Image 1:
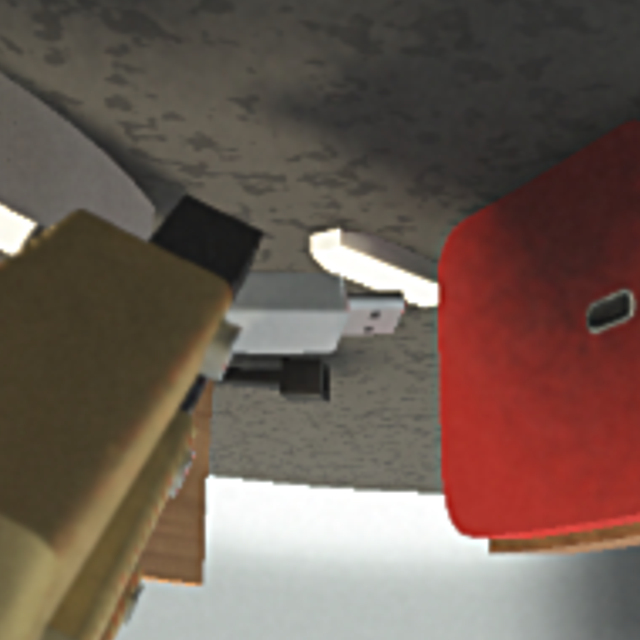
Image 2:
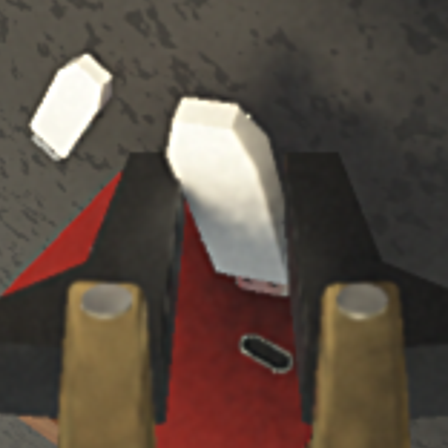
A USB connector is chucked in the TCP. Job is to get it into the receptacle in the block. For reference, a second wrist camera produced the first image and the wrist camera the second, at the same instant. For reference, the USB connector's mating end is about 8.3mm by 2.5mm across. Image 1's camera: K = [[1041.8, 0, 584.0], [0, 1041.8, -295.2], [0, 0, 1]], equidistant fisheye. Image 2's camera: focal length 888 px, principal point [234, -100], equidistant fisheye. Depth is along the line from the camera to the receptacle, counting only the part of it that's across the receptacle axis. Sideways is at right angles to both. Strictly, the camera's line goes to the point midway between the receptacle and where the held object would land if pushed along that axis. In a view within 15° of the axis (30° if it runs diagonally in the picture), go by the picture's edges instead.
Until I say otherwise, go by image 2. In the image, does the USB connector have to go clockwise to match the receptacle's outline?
Yes.
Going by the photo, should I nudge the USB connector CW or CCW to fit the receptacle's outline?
Nudge it 15° CW.
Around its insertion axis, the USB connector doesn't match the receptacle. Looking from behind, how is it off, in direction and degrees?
Counter-clockwise by 15°
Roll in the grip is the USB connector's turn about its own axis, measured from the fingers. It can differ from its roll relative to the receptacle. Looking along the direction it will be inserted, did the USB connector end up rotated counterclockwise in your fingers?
No
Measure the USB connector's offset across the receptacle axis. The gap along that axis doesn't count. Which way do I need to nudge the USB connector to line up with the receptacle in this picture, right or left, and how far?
Right, 3 mm
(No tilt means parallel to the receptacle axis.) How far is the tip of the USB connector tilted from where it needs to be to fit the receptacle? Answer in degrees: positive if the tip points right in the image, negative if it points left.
+14°
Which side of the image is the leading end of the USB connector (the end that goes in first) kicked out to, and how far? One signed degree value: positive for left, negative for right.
-14°
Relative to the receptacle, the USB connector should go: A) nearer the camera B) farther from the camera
B
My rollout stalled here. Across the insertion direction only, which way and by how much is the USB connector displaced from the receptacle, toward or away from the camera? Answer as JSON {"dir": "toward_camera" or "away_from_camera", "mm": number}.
{"dir": "toward_camera", "mm": 3}
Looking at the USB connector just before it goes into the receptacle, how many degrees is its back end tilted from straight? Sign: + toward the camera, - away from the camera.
+4°
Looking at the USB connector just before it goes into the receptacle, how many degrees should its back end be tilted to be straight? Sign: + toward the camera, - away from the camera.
-4°
